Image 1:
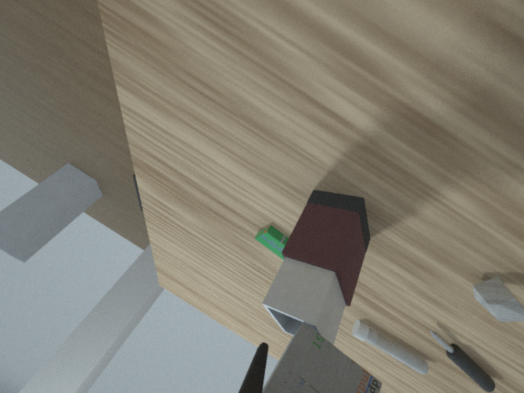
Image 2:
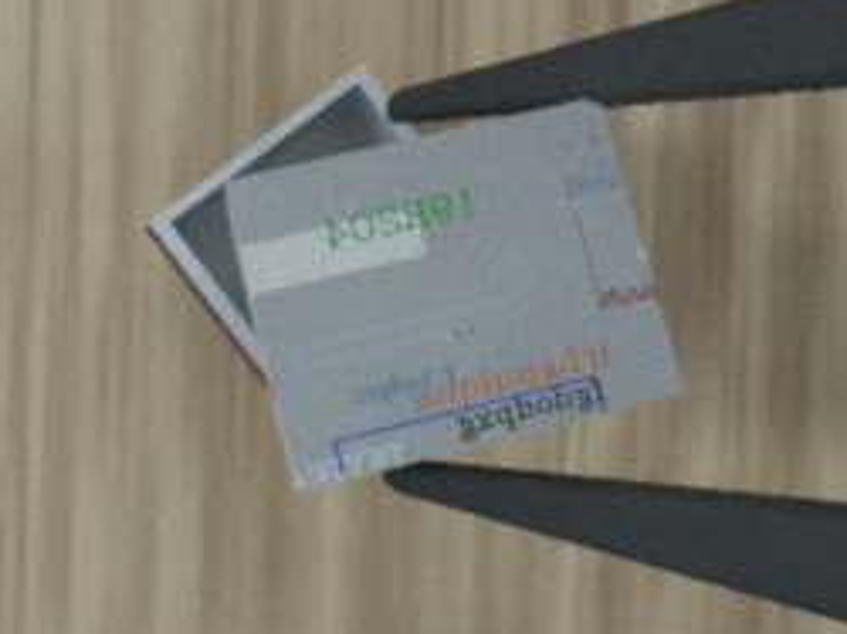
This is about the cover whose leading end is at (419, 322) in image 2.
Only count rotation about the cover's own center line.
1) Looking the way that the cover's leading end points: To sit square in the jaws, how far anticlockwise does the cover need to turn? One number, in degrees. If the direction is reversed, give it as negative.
-14
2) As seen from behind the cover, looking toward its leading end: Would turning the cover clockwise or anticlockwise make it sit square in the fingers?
clockwise
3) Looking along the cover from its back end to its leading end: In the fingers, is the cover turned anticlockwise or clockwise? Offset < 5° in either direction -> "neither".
anticlockwise
